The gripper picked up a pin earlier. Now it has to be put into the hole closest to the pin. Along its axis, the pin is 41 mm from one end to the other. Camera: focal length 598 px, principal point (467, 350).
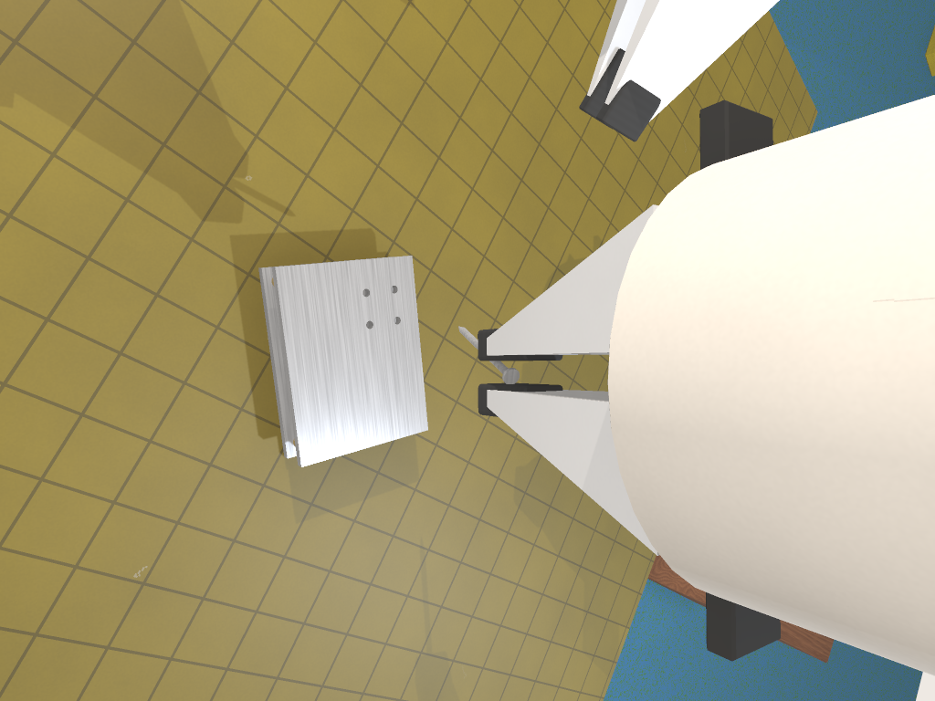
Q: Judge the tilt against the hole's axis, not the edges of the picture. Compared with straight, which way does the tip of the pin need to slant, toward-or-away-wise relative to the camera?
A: Toward the camera
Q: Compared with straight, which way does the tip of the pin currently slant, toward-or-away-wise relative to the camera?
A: Away from the camera
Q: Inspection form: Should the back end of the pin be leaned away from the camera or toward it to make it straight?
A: The back end should be leaned 11° away from the camera.
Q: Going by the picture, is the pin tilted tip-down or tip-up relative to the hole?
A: tip-up
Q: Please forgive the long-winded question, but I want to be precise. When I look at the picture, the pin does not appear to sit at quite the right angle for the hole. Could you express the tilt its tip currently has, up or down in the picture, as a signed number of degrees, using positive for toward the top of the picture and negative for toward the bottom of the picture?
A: +19°
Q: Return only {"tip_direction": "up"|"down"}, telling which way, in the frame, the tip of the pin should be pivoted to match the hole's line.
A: {"tip_direction": "down"}
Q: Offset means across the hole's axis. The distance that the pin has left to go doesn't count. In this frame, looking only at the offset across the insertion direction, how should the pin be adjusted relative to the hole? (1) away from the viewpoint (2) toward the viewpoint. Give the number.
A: 1
